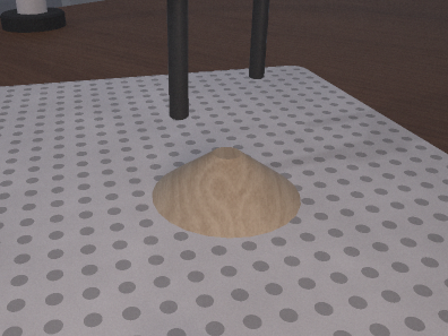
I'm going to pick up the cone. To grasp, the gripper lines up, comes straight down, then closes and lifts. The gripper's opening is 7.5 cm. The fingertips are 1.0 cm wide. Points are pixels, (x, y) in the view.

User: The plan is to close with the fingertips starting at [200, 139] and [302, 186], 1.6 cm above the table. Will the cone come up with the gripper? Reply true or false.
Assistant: false
